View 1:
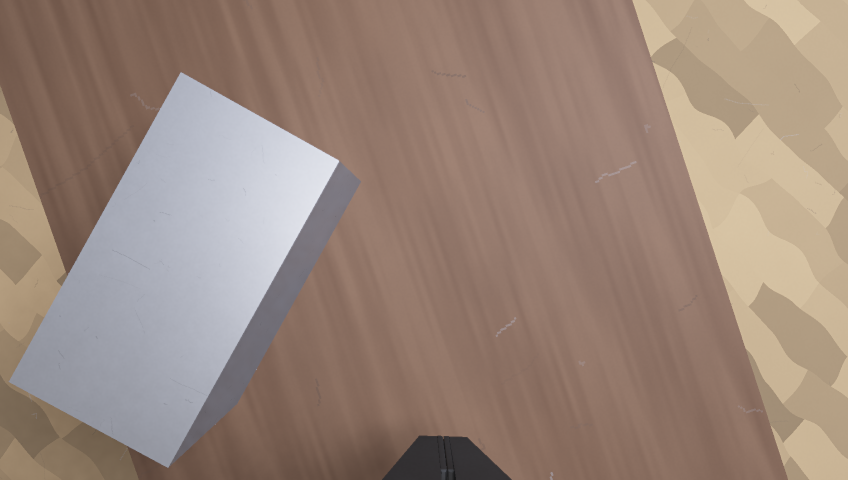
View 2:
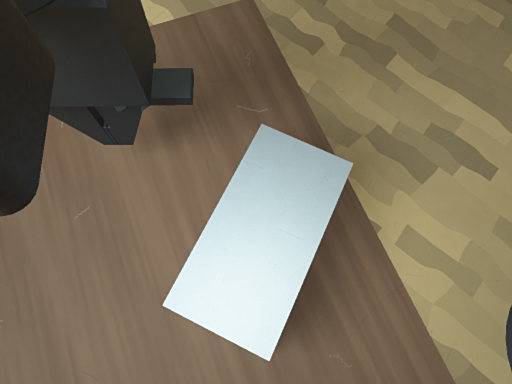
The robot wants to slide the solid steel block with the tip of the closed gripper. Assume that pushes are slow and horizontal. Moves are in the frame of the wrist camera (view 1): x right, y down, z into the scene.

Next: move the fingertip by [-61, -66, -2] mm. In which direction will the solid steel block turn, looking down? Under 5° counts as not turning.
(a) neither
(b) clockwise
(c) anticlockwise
c

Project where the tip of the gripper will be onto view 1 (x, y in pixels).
[247, 237]
